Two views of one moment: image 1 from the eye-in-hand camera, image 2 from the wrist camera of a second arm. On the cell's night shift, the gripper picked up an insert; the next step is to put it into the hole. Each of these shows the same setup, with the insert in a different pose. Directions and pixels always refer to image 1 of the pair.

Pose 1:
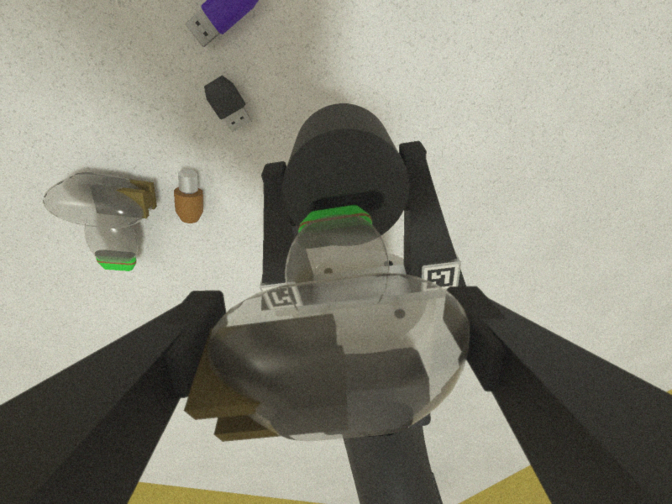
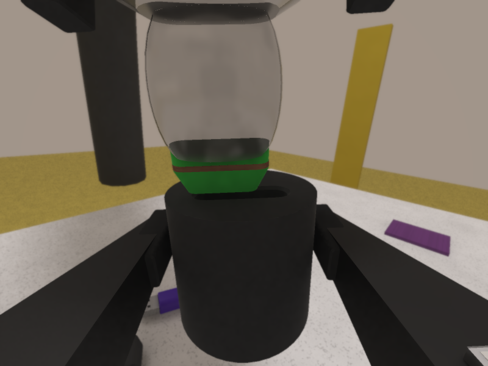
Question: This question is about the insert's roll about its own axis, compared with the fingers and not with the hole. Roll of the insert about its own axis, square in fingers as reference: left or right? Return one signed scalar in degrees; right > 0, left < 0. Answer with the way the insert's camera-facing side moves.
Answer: -9
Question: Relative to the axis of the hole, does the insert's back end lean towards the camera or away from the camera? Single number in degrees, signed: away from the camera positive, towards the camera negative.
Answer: 7
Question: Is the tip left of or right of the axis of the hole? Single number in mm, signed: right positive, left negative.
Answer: -4.8

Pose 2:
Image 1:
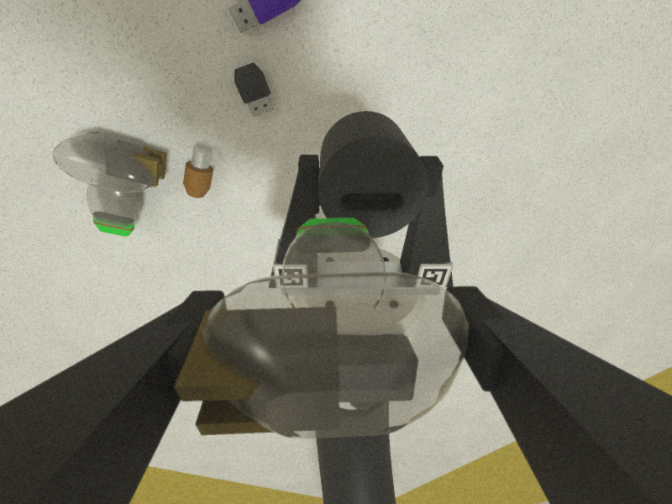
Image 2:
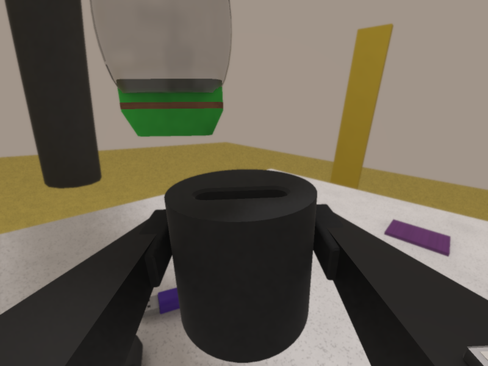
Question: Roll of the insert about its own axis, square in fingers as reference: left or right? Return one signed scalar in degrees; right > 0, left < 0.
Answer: 0
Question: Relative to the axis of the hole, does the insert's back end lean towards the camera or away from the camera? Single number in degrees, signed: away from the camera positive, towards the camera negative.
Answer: 0
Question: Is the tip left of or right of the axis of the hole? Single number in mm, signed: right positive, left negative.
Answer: -16.2

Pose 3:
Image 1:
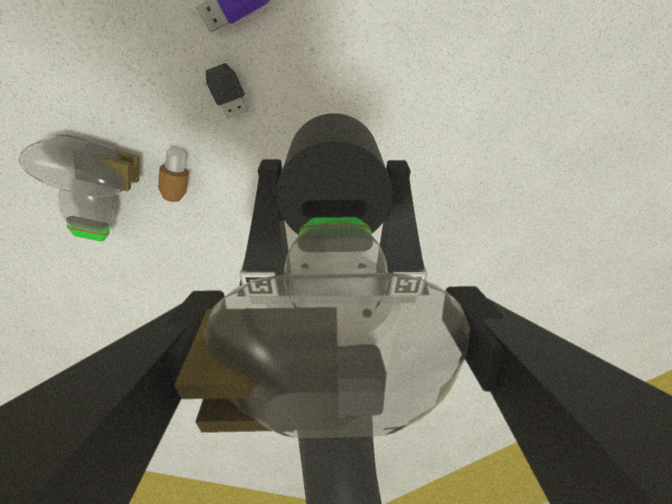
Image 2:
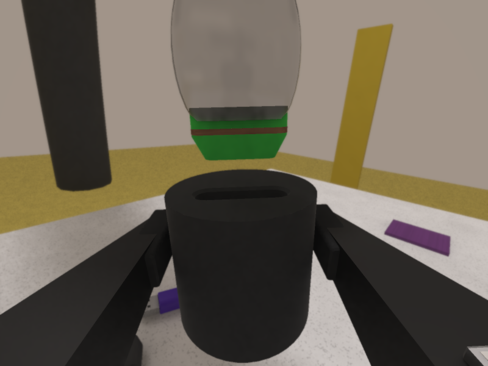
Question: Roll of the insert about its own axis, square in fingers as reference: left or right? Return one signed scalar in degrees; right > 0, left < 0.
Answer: 0
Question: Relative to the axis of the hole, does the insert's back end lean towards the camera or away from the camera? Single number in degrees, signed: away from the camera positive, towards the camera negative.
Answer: 0
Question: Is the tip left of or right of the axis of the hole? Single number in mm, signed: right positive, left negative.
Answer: 0.0

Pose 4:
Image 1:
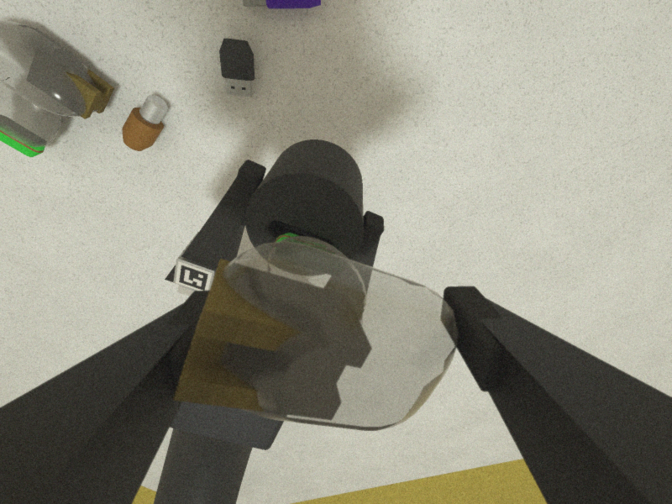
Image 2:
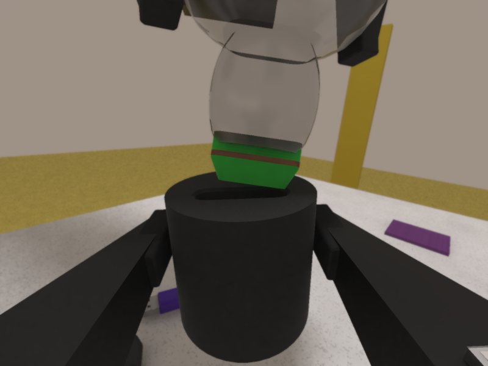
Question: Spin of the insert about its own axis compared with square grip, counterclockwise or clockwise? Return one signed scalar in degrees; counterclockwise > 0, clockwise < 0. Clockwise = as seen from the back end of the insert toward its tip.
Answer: -25
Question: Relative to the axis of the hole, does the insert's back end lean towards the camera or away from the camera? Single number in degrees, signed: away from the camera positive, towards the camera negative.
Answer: -15
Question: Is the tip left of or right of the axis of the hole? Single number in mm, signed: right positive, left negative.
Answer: 2.9

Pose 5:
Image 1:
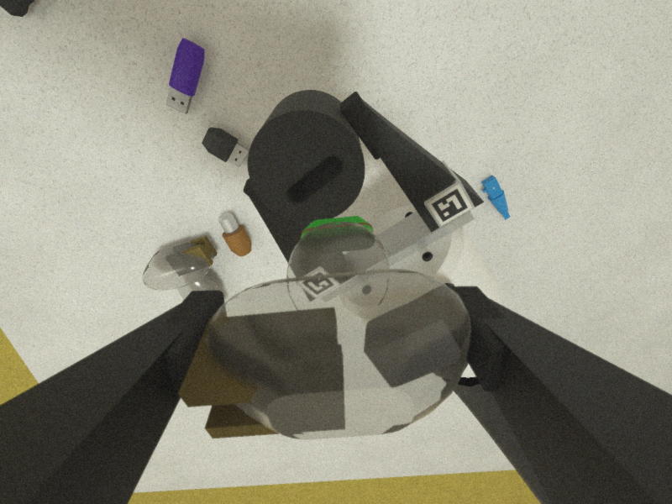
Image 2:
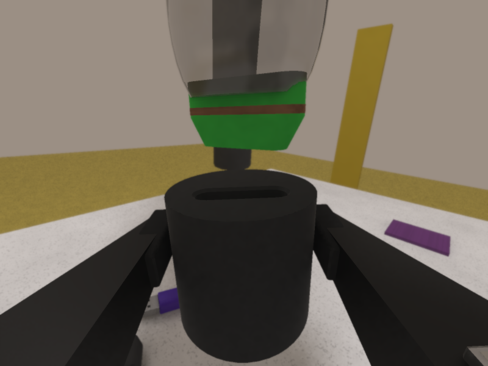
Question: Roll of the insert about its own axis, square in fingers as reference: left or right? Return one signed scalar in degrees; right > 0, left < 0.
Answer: -6
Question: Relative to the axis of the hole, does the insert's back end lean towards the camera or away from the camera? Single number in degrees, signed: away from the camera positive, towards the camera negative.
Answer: 0
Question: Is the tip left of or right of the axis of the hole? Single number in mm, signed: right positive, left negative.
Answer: 8.8
